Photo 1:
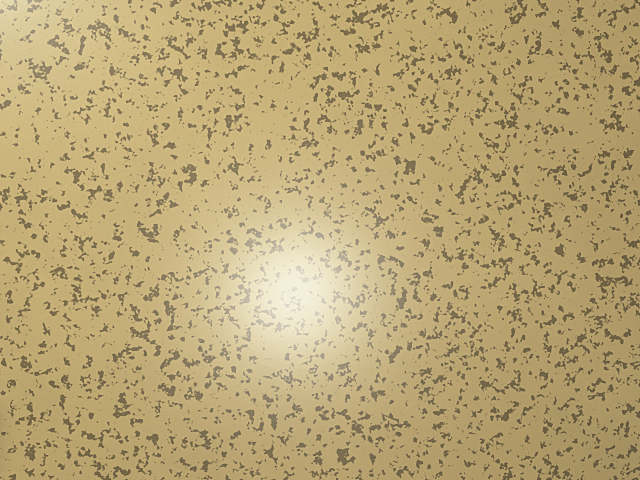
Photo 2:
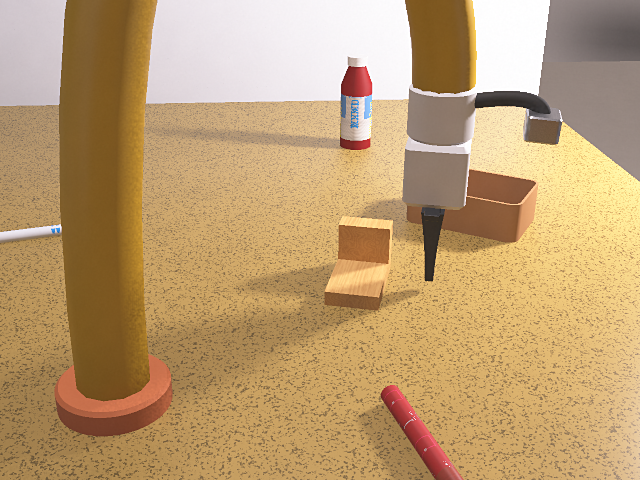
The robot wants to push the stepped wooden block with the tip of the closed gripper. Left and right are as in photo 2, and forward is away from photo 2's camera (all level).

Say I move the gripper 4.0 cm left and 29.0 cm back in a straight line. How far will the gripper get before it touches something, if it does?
About 22.6 cm
